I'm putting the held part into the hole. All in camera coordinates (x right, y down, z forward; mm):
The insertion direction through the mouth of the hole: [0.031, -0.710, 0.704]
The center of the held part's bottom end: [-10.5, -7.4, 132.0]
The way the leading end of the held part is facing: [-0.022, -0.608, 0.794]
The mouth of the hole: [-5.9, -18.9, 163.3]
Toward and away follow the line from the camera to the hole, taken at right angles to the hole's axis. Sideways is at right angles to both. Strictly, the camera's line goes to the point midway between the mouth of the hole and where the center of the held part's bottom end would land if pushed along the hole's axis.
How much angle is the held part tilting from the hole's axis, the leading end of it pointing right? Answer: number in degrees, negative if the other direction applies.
-2

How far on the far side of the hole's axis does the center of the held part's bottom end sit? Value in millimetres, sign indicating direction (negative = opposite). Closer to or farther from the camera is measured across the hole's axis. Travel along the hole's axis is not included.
-13.6

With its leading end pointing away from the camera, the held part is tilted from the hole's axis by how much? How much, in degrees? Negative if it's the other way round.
8

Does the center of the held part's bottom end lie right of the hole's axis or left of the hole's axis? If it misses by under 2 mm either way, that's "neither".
left
